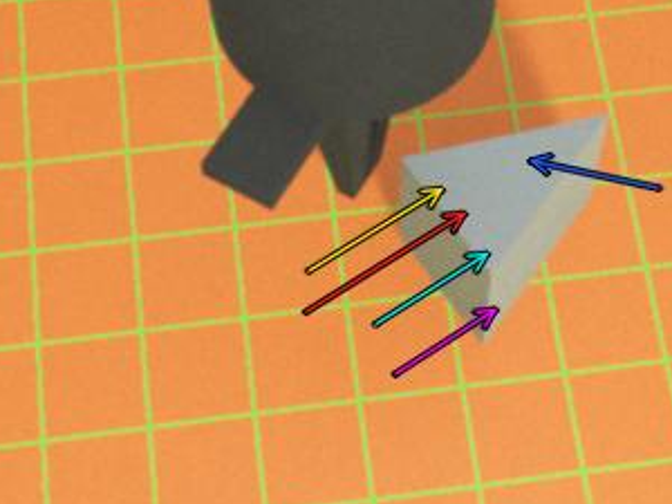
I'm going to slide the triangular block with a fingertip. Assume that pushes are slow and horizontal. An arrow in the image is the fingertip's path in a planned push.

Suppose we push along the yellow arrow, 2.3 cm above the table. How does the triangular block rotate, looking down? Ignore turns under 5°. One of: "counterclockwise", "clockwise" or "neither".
clockwise
